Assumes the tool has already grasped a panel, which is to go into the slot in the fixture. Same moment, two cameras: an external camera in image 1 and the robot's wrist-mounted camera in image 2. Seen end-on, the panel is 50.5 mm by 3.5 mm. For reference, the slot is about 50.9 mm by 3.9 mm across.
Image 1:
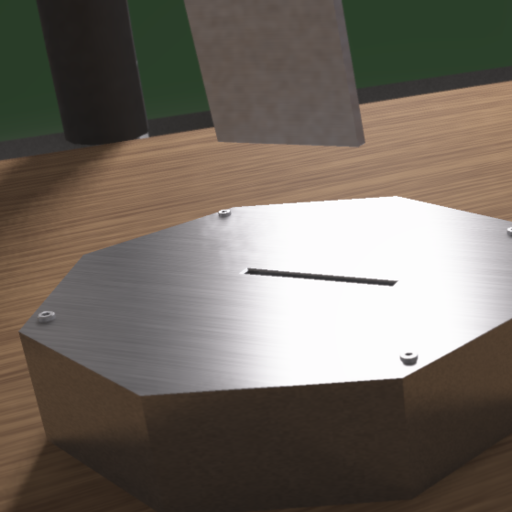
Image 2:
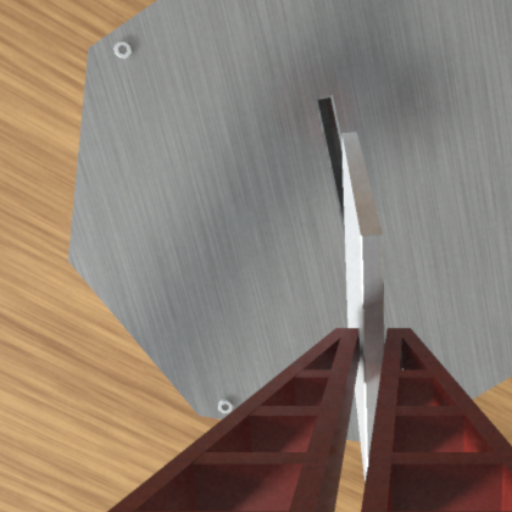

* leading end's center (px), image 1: [288, 142]
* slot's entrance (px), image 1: [317, 276]
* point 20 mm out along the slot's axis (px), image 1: [310, 214]
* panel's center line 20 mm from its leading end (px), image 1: [274, 72]
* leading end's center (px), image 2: [352, 234]
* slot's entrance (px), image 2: [342, 185]
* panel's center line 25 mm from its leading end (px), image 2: [358, 273]
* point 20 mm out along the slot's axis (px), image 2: [339, 203]
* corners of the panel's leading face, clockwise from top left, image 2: [341, 132], [356, 132], [361, 326], [348, 327]
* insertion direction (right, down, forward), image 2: [-0.06, -0.33, 0.94]
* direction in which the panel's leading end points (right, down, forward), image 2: [-0.14, -0.36, 0.92]
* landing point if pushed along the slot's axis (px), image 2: [355, 190]
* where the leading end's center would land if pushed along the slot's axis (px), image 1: [305, 280]
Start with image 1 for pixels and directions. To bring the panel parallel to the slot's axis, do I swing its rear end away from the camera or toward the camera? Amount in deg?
2 deg away
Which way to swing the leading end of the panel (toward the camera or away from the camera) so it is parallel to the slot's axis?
toward
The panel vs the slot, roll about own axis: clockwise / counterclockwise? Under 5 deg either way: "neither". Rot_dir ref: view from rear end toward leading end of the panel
clockwise
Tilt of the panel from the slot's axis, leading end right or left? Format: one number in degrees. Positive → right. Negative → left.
5
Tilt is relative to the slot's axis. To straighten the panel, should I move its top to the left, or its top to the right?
Top to the right
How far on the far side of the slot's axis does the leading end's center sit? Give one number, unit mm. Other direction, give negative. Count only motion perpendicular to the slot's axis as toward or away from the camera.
-1.9
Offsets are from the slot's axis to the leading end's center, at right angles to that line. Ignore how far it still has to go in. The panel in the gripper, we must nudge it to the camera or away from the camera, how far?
Away from the camera, 1.9 mm.
